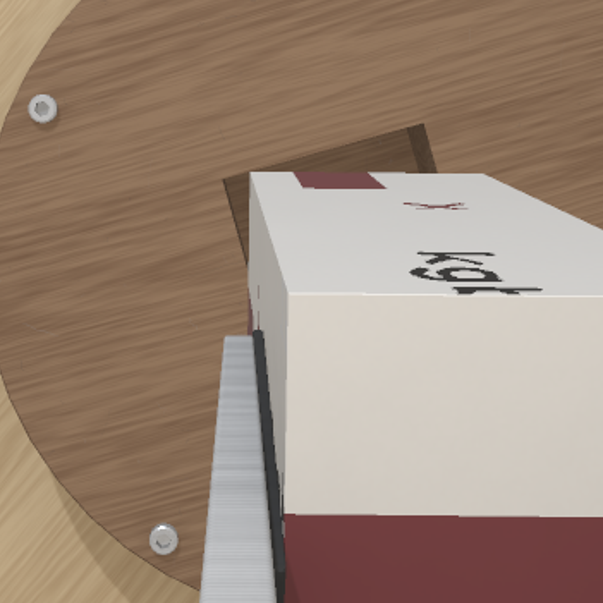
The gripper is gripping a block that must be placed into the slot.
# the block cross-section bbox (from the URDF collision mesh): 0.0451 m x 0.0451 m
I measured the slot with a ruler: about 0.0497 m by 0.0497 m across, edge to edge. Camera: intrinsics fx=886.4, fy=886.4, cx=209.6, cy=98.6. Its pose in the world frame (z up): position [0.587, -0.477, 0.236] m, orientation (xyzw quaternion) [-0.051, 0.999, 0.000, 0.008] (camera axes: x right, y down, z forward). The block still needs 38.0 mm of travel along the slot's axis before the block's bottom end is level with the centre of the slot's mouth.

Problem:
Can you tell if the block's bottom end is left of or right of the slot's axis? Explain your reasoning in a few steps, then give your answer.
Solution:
Tip at [364, 287], slot at [351, 251]
Gap along the axis ≈ 38.0 mm
Pushed straight in, it lands at [339, 253]
Its miss has a component of 12.1 px left
Scale that way ≈ 4.22 px/mm
Offset = 12.1 / 4.22 = 2.9 mm
Answer: Left

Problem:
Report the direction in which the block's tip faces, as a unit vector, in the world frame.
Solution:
[0.02, -0.06, -1.00]

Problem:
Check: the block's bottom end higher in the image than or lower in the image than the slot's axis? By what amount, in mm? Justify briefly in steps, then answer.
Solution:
Tip at [364, 287], slot at [351, 251]
Gap along the axis ≈ 38.0 mm
Pushed straight in, it lands at [339, 253]
Its miss has a component of 2.2 px down in the image
Scale that way ≈ 4.21 px/mm
Offset = 2.2 / 4.21 = 0.5 mm
Answer: 0.5 mm lower

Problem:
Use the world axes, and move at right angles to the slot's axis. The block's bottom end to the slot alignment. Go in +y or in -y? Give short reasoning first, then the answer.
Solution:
Move right ≈ 2.9 mm, along [-0.99, -0.10, 0.00]
Move down in the image ≈ -0.5 mm, along [-0.10, 0.99, 0.00]
y: 2.9 × -0.1 + -0.5 × 0.99 = -0.8 mm
Answer: -y

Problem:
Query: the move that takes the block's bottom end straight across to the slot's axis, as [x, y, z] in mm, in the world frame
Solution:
[-2.8, -0.8, 0.0]

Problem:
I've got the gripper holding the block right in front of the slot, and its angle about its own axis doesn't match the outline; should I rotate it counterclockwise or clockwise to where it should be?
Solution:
Rotate it 16° counterclockwise.

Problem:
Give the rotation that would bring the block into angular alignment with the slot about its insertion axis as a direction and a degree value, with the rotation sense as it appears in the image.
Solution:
anticlockwise 16 deg

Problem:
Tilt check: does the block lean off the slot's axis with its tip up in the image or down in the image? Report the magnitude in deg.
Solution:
4 degrees up

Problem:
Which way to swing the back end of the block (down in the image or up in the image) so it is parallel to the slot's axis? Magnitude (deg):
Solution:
4 degrees up

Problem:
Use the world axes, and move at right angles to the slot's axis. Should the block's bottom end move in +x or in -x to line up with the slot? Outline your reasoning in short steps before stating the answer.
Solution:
Move right ≈ 2.9 mm, along [-0.99, -0.10, 0.00]
Move down in the image ≈ -0.5 mm, along [-0.10, 0.99, 0.00]
x: 2.9 × -0.99 + -0.5 × -0.1 = -2.8 mm
Answer: -x

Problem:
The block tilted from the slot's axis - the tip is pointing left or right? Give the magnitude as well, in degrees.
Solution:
1 degree left

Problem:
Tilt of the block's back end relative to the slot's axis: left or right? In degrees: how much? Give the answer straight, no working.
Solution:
1 degree right

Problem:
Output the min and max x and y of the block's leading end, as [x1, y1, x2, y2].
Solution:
[246, 171, 483, 402]

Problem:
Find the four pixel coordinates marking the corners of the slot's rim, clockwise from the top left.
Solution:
[222, 179], [423, 122], [480, 324], [278, 380]

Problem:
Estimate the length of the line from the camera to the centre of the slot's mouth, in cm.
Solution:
21.6 cm

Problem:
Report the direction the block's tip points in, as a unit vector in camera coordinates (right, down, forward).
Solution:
[0.00, -0.06, 1.00]

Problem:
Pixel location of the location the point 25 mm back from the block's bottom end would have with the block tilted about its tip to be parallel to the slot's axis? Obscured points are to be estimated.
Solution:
[387, 319]

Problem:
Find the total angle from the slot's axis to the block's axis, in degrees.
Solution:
4
